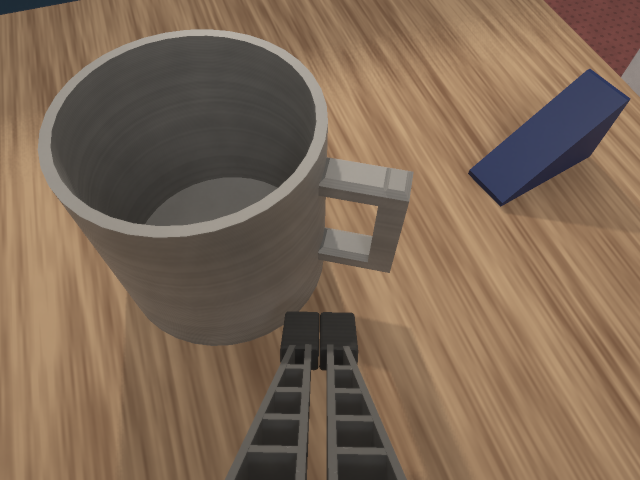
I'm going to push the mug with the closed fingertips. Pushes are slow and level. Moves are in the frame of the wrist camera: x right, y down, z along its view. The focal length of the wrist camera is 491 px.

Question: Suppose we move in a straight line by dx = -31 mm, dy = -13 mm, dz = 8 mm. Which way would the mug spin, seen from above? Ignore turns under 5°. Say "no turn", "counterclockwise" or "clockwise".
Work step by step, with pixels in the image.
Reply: The push goes from (319, 322) to (229, 279).
In the image, it goes mostly left.
The center of mass is at (228, 211). Projected to the push's height, it's at (226, 205).
The push's line passes below the center of mass.
Pushing left, below the center of mass, turns it clockwise.
Answer: clockwise

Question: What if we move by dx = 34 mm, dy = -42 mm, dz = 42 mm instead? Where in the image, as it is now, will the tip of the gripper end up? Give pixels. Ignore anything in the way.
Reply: (403, 201)

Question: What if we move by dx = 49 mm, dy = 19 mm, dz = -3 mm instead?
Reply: (475, 382)
